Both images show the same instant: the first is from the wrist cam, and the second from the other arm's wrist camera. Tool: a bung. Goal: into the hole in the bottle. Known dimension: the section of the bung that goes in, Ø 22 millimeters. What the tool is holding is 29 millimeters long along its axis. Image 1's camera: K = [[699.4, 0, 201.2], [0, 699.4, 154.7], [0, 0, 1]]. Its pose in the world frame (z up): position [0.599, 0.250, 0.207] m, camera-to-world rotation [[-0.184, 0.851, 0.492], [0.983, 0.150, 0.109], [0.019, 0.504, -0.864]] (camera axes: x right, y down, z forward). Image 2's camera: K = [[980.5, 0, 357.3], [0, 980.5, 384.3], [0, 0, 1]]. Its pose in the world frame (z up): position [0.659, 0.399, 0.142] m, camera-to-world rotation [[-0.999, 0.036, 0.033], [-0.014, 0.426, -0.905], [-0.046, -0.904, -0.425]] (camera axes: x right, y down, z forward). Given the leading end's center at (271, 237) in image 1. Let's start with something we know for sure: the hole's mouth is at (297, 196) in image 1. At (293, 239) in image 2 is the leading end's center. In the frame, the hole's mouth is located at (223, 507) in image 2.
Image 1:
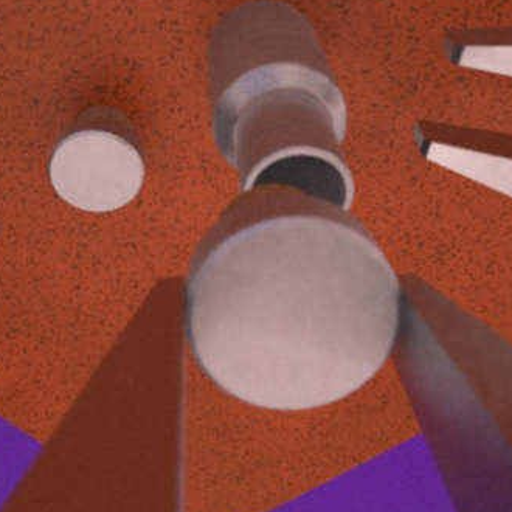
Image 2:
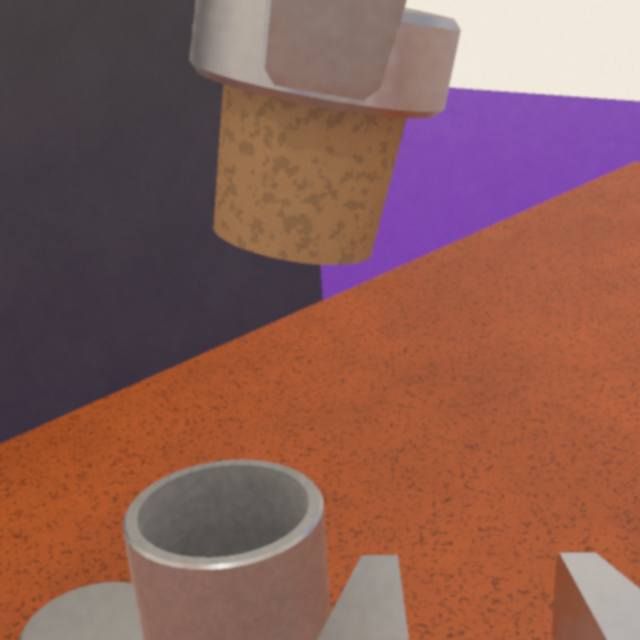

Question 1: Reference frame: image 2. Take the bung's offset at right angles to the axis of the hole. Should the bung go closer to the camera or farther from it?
Closer

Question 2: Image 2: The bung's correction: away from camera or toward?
Toward the camera.

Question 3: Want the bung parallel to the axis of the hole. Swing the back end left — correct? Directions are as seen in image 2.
Yes

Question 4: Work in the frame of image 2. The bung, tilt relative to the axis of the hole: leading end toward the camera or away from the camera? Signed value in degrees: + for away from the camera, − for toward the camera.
-1

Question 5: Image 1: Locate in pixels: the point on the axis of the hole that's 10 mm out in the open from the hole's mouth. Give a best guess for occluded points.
(304, 222)

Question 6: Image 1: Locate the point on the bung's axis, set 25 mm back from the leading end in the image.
(290, 305)

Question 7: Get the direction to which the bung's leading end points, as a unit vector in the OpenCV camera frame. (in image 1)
[-0.01, -0.29, 0.96]

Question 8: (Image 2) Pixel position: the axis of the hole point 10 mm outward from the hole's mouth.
(215, 440)

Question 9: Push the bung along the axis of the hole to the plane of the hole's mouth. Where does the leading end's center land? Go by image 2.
(310, 458)

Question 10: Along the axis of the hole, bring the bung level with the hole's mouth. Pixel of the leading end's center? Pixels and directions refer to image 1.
(256, 148)

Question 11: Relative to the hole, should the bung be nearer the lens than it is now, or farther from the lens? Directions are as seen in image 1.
Farther
